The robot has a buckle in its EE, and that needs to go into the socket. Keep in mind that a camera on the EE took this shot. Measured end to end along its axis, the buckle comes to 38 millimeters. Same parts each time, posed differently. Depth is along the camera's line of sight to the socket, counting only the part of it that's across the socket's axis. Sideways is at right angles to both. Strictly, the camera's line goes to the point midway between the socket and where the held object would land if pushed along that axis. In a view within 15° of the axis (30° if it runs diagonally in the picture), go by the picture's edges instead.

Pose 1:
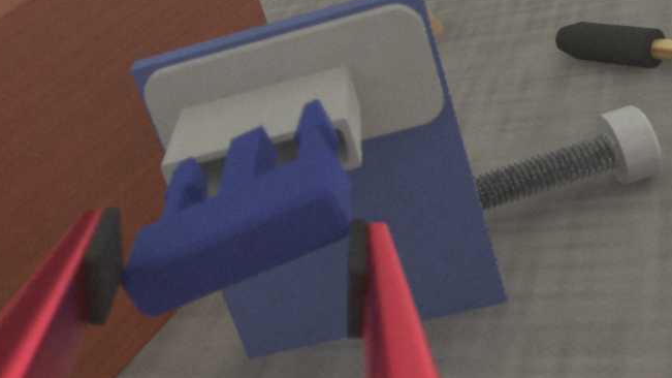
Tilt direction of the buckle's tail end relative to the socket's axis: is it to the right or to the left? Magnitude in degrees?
0.0°
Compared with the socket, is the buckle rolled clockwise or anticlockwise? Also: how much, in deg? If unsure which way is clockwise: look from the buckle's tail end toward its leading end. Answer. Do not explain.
10.4° anticlockwise
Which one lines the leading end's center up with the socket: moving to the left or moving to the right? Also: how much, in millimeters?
2 mm right
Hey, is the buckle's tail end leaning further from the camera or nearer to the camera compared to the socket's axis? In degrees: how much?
0.0°
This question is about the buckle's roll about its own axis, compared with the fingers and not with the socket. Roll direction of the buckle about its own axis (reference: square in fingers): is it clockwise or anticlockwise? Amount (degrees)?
29.0° anticlockwise
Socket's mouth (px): (260, 166)

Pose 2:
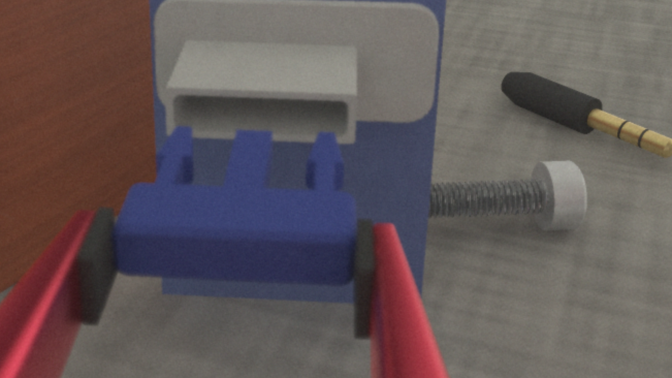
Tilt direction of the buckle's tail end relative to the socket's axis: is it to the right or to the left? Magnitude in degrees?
0.0°
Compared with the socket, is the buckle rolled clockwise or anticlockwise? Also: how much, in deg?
0.0°
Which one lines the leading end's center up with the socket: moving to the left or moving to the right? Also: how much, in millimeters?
0 mm
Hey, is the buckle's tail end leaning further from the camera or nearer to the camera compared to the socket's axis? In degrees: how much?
0.0°
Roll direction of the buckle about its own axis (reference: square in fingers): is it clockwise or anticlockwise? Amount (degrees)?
0.0°
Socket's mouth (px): (260, 115)

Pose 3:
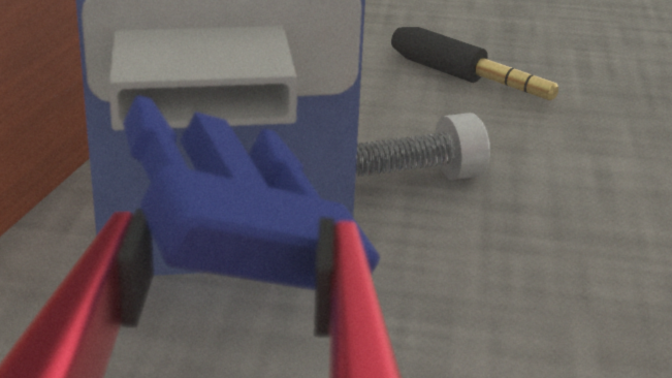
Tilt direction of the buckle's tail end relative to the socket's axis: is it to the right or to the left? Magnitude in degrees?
15.8° right
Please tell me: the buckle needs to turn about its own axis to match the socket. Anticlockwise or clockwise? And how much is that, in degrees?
27.3° anticlockwise
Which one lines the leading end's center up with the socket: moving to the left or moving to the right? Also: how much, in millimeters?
1 mm right
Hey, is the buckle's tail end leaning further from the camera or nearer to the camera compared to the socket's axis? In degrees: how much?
5.9° further
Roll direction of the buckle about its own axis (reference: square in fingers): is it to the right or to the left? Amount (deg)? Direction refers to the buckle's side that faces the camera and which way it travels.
29.3° right
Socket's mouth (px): (204, 103)

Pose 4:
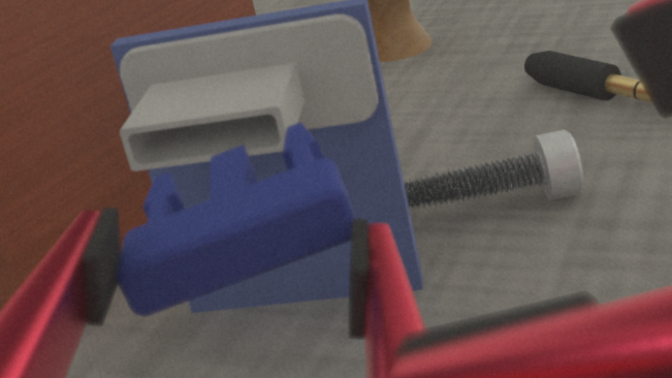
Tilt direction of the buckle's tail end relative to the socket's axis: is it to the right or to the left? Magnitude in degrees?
8.4° right
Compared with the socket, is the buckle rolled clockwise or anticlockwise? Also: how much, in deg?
8.2° anticlockwise
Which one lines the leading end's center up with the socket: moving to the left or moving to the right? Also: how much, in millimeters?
8 mm left
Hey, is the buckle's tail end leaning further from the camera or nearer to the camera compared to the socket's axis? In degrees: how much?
10.9° nearer
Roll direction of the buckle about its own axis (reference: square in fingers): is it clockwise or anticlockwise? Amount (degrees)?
21.9° anticlockwise
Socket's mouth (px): (203, 139)
